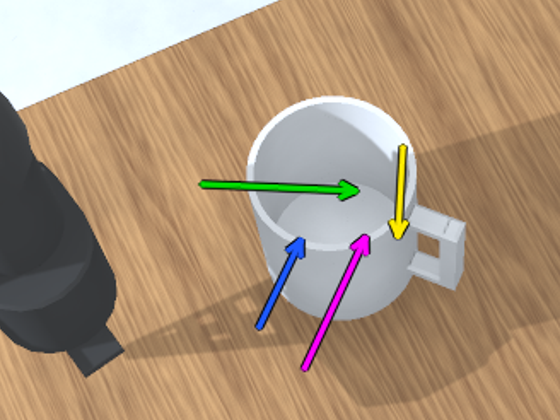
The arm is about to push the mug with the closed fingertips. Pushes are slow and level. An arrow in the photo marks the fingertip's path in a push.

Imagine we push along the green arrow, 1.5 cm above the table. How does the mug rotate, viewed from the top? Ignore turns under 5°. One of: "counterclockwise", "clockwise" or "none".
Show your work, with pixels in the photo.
The push goes from (202, 184) to (355, 190).
In the photo, it goes mostly right.
The center of mass is at (348, 222). Projected to the push's height, it's at (350, 242).
The push's line passes above the center of mass.
Pushing right, above the center of mass, turns it clockwise.
Answer: clockwise
